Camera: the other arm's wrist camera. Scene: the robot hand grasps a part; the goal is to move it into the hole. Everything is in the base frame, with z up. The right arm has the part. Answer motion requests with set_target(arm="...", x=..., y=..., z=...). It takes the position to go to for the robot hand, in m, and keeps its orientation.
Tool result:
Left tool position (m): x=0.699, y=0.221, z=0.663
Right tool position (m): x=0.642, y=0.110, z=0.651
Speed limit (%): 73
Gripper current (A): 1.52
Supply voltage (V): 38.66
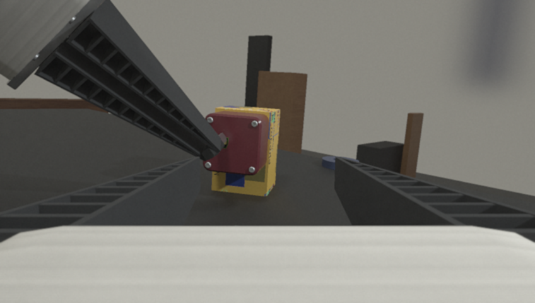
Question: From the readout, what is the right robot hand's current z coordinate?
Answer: 0.651

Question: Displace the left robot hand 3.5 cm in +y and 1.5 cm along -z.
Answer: set_target(arm="left", x=0.699, y=0.256, z=0.648)
